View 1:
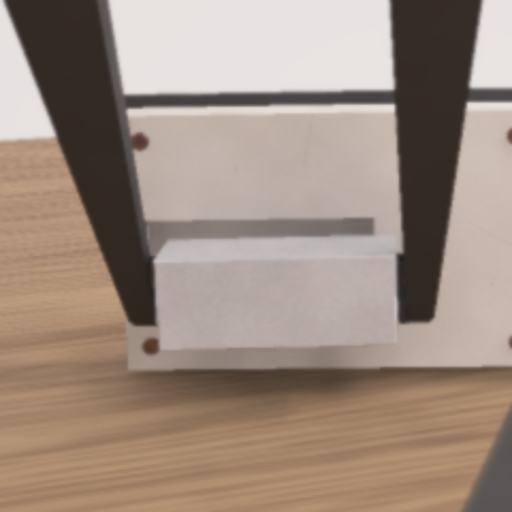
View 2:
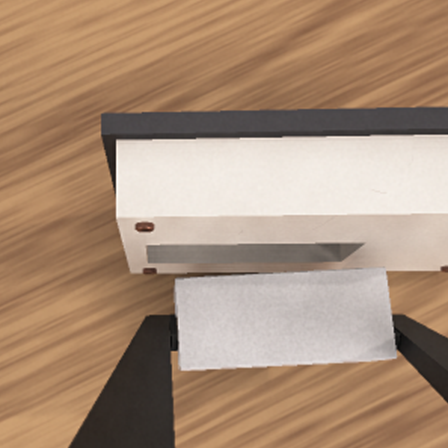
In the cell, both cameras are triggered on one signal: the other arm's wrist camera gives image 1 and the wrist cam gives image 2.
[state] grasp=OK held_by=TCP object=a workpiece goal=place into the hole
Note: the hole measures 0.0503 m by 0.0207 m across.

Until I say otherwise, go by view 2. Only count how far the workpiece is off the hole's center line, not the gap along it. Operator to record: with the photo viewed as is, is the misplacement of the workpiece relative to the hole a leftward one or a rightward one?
Rightward

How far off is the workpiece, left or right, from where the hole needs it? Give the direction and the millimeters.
5.5 mm right

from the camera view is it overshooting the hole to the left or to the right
to the right

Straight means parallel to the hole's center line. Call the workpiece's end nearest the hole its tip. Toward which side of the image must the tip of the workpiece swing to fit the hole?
Right

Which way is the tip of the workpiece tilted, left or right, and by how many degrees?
Left, 2.6 degrees

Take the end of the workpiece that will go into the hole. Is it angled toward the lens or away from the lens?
Toward the lens

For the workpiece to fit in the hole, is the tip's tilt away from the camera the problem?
No

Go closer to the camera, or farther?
Closer.

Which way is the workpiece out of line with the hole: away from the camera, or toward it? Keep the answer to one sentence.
It is out of line away from the camera.

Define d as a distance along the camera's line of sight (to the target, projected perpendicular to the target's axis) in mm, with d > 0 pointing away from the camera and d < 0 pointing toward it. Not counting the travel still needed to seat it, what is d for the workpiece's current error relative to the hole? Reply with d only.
2.8
